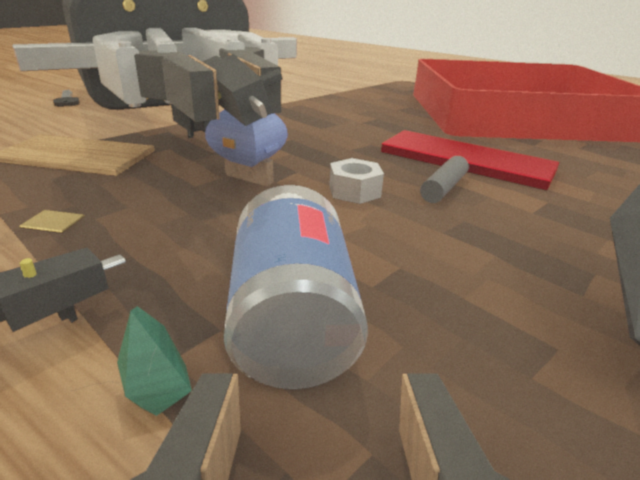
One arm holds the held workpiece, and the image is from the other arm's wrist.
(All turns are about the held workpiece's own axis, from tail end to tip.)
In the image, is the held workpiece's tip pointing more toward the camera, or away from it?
Toward
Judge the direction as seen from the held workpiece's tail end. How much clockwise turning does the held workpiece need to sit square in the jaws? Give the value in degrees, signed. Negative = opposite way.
-19
